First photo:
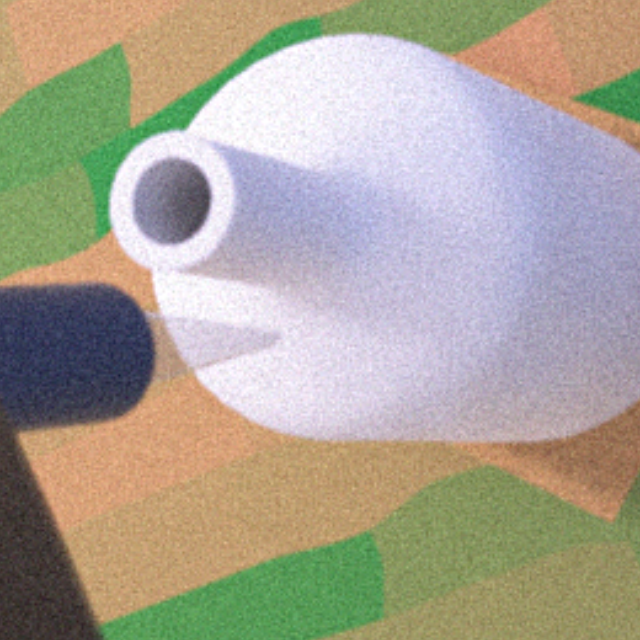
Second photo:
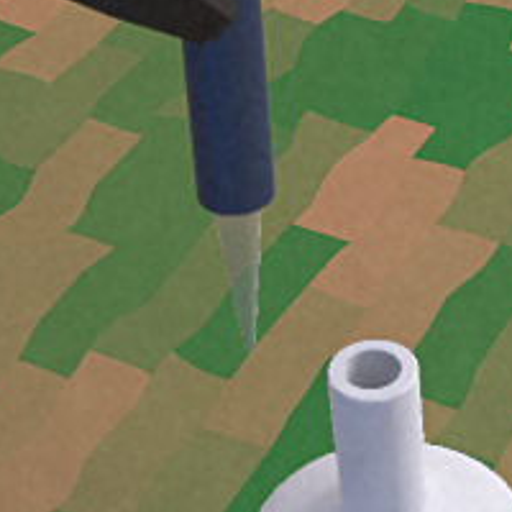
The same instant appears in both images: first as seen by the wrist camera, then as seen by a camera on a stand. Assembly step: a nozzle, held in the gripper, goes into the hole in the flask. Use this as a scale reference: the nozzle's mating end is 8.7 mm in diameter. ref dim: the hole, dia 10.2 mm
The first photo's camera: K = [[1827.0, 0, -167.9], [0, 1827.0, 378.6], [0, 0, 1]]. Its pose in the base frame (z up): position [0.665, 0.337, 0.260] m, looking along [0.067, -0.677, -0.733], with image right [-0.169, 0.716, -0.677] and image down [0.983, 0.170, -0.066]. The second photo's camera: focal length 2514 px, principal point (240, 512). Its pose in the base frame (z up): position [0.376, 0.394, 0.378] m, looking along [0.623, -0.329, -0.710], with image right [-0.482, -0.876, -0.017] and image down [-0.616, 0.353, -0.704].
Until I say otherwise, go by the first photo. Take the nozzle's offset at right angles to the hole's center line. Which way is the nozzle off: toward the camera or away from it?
Toward the camera, 17.0 mm.
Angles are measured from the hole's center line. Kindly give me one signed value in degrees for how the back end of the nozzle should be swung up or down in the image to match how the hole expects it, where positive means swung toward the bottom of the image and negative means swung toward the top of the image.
-6°
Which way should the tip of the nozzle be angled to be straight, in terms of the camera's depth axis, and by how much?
Away from the camera, 5°
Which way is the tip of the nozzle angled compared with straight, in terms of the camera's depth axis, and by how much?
Toward the camera, 5°
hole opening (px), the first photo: (171, 201)
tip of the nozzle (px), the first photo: (274, 337)
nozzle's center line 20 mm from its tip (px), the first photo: (167, 346)
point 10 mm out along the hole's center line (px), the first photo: (127, 191)
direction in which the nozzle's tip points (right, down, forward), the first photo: [0.70, -0.06, 0.72]
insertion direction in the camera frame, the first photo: [0.62, 0.03, 0.79]
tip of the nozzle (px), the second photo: (250, 349)
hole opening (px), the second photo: (372, 369)
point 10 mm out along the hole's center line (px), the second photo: (368, 326)
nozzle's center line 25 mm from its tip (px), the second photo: (239, 228)
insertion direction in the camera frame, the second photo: [0.10, 0.69, 0.72]
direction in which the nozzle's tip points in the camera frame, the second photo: [0.07, 0.78, 0.62]
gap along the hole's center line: 3.8 mm
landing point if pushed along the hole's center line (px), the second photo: (252, 365)
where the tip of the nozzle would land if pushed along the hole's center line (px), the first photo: (289, 339)
